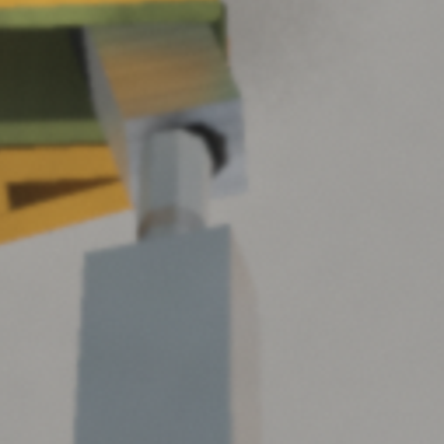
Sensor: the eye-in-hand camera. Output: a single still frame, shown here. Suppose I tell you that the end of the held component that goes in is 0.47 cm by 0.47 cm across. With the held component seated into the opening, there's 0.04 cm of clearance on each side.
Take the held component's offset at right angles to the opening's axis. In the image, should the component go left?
No
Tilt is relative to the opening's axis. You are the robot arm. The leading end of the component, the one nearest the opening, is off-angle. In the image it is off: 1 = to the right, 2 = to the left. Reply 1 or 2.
1
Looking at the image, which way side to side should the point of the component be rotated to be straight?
Left
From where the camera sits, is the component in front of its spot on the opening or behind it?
in front
